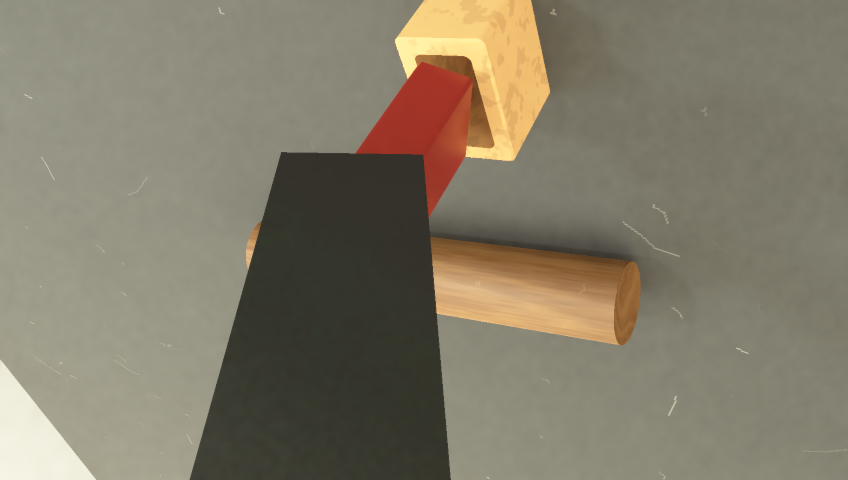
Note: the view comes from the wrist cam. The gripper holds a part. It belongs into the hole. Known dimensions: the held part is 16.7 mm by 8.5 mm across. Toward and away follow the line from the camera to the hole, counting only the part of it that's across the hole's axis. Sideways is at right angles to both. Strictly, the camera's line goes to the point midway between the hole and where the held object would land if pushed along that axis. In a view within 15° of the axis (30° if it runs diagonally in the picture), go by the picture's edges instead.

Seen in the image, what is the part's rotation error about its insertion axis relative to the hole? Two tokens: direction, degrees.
clockwise 19

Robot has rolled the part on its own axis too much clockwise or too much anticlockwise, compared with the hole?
clockwise

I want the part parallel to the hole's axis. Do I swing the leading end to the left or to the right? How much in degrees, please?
0°

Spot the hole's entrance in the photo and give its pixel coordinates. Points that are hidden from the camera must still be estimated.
x=455, y=102

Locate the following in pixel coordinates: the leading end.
x=444, y=109

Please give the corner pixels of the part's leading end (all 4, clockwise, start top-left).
x=423, y=62, x=470, y=77, x=463, y=153, x=420, y=137

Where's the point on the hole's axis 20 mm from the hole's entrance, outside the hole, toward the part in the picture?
x=399, y=193

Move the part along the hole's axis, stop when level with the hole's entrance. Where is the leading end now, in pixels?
x=449, y=100

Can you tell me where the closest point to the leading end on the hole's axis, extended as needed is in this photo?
x=450, y=111
